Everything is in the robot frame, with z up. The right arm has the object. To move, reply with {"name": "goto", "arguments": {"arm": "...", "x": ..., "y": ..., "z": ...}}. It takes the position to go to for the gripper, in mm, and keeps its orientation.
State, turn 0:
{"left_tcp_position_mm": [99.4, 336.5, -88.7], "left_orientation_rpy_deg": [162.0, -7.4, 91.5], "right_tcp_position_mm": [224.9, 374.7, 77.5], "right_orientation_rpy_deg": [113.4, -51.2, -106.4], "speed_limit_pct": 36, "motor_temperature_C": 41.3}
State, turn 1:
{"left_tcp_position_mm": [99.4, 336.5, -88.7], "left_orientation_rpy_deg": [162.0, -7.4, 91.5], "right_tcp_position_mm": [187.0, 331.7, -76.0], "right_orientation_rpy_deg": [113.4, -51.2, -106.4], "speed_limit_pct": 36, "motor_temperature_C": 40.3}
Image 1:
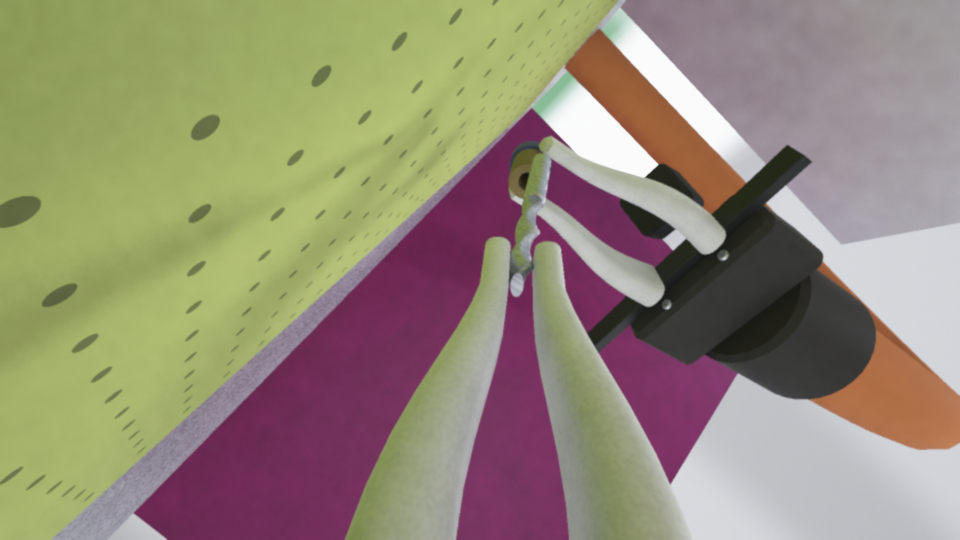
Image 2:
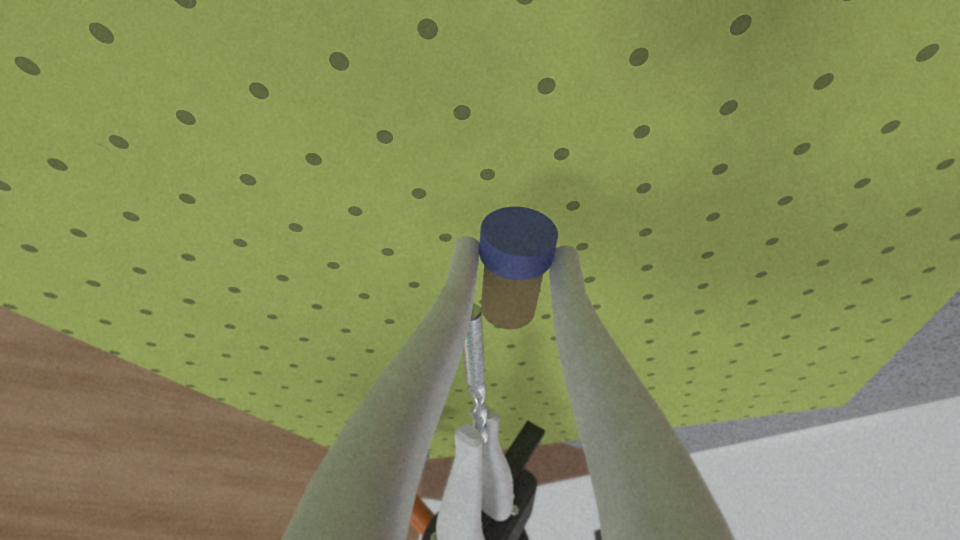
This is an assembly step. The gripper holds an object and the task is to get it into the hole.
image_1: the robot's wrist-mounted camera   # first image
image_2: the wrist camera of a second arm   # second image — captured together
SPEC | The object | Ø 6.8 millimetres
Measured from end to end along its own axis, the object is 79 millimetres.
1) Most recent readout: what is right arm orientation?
[113.4, -51.2, -106.4]
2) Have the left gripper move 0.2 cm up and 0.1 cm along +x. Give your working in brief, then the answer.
Now at [99.4, 336.5, -88.7]
Move by [1.0, 0.0, 2.0]
x: 99.4 + 1.0 = 100.4
y: 336.5 + 0.0 = 336.5
z: -88.7 + 2.0 = -86.7
Answer: {"name": "goto", "arguments": {"arm": "left", "x": 100.4, "y": 336.5, "z": -86.7}}
